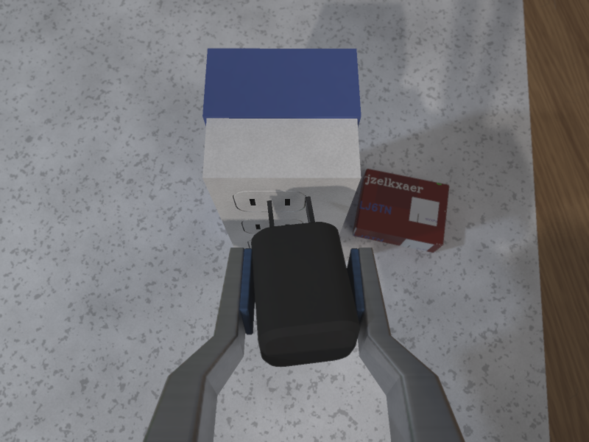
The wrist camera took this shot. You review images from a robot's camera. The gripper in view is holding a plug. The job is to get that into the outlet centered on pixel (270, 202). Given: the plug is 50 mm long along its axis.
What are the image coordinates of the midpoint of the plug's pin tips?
[288, 203]
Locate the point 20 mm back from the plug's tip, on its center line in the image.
[296, 254]
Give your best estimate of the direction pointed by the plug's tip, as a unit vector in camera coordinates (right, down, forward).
[-0.12, -0.79, 0.61]
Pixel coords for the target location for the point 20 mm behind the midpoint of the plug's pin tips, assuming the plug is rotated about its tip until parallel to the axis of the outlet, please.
[289, 262]
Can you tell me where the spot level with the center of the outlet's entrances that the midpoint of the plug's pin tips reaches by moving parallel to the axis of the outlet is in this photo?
[288, 187]
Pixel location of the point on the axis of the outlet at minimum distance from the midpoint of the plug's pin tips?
[269, 217]
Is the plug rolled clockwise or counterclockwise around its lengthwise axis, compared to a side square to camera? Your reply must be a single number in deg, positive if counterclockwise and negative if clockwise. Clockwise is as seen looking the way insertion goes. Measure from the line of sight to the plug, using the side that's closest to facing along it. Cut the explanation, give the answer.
-4
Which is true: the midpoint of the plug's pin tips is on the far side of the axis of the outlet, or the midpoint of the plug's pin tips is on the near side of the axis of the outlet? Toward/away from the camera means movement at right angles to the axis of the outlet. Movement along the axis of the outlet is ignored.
Near side
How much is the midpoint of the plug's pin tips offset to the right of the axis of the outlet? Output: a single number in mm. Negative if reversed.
6.5
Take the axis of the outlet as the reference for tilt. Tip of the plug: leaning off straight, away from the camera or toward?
Away
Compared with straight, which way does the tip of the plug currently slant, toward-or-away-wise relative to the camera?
Away from the camera
